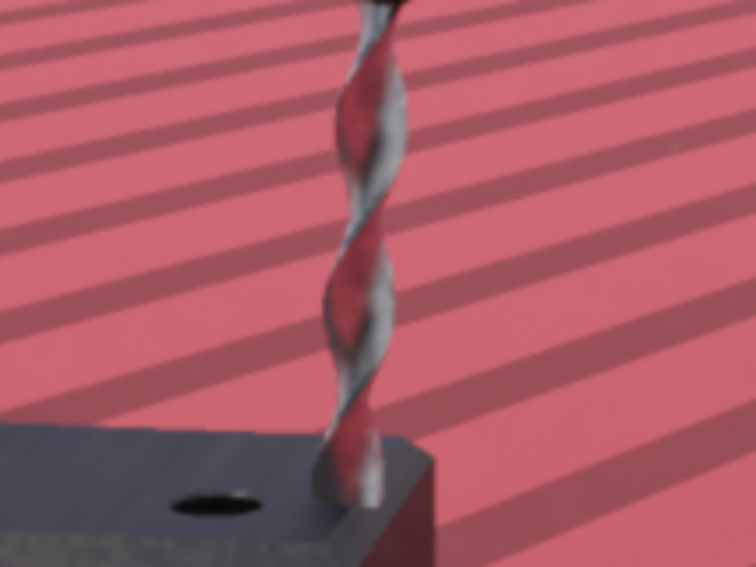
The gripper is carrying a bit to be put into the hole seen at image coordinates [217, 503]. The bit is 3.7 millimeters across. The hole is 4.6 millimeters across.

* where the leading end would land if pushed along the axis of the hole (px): (346, 506)
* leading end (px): (346, 501)
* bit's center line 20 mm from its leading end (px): (371, 111)

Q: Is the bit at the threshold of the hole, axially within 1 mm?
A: yes
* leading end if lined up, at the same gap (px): (217, 498)
